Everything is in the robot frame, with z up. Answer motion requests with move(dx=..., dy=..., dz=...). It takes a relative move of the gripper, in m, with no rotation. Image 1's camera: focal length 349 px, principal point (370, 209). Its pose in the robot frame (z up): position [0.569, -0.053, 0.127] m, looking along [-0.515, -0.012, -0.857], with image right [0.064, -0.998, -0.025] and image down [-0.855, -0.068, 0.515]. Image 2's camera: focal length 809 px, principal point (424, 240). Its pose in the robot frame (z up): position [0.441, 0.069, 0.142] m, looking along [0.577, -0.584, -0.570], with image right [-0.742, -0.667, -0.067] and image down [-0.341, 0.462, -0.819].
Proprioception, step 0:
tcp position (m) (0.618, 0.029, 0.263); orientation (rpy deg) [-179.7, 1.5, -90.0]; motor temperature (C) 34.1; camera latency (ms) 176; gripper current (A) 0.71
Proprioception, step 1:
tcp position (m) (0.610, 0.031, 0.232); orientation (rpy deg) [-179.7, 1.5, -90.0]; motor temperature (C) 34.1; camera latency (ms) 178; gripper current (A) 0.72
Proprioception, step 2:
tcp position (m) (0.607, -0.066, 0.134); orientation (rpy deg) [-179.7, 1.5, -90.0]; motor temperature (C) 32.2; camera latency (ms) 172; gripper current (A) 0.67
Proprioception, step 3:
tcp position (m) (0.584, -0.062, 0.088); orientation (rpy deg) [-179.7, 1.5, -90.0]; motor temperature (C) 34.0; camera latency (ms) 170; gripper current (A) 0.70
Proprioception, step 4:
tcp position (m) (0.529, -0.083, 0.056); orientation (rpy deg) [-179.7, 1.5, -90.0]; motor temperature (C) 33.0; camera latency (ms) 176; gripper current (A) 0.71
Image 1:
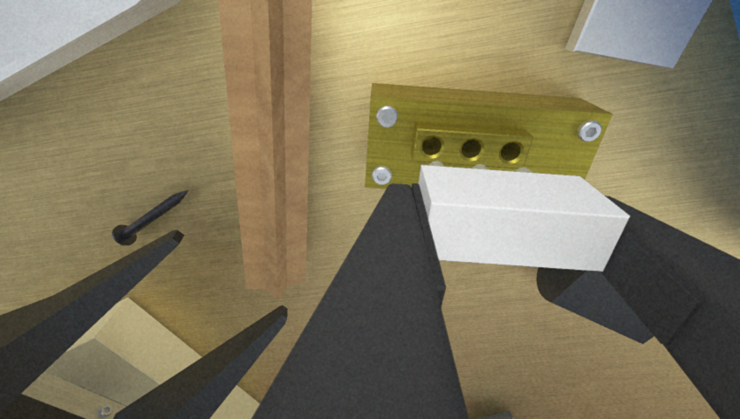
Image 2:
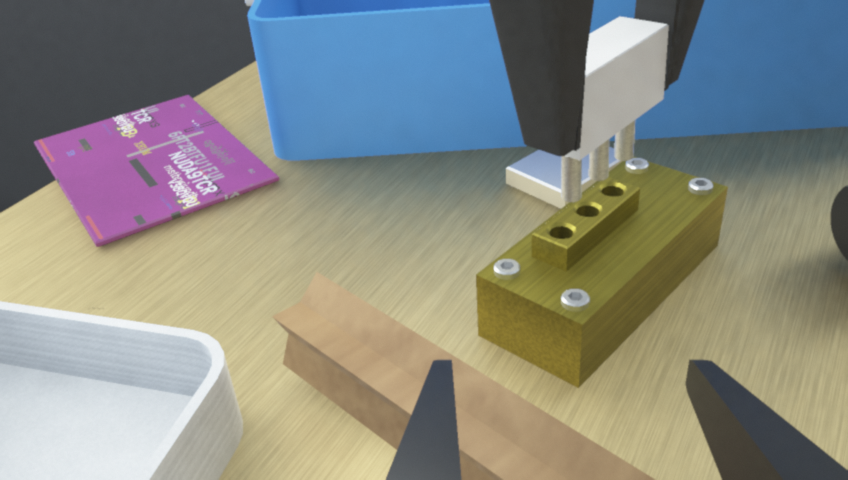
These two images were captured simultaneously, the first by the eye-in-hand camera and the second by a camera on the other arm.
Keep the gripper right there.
move(dx=0.000, dy=0.000, dz=0.000)
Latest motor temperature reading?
33.0 C
